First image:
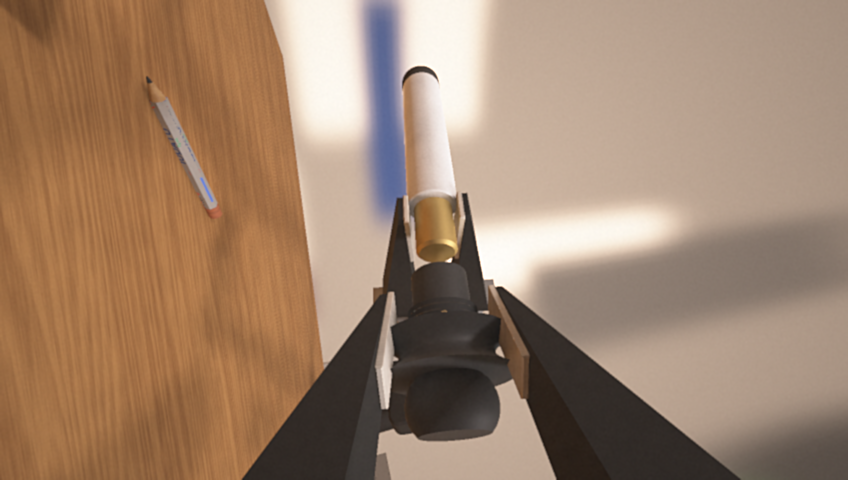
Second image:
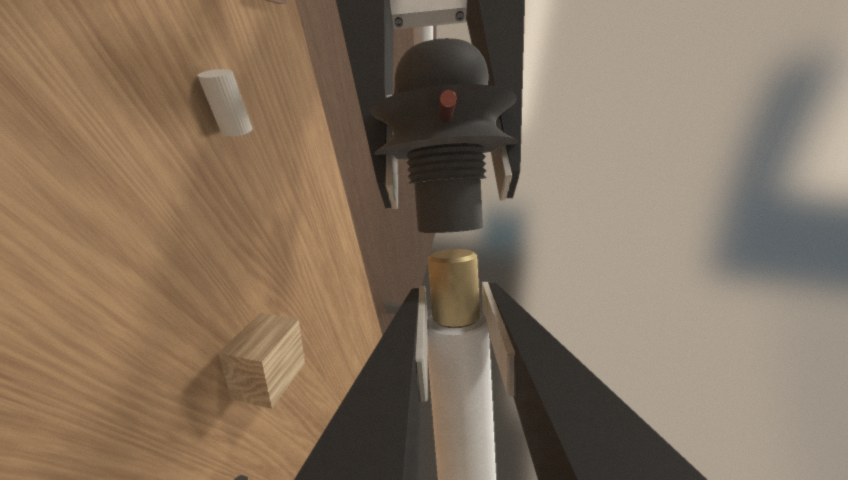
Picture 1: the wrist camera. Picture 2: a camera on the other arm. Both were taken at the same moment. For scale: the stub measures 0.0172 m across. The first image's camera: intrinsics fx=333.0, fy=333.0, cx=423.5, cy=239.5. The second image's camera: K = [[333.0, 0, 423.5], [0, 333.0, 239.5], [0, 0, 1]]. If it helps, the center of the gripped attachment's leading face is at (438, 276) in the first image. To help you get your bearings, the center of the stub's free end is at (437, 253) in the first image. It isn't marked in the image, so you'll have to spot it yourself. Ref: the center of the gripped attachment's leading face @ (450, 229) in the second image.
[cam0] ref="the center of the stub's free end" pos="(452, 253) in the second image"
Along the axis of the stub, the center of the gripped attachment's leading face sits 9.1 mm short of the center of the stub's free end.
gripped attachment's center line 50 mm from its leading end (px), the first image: (453, 415)
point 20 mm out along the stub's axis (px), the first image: (441, 298)
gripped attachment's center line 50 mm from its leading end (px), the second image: (440, 73)
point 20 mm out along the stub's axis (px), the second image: (448, 196)
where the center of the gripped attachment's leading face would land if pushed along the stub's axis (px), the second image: (451, 255)
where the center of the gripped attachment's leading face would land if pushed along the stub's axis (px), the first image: (436, 257)
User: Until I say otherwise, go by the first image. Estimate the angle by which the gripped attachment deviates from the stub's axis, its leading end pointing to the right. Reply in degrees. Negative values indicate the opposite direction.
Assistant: 0
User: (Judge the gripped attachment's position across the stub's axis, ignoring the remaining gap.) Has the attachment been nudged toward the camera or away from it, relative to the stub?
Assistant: Away from it
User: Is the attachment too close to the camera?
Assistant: No.
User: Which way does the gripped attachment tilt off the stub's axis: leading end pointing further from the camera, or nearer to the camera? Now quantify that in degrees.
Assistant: further, 2°
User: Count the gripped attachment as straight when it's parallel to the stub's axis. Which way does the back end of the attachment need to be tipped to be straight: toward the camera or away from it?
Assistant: The back end needs to be tipped away from the camera.
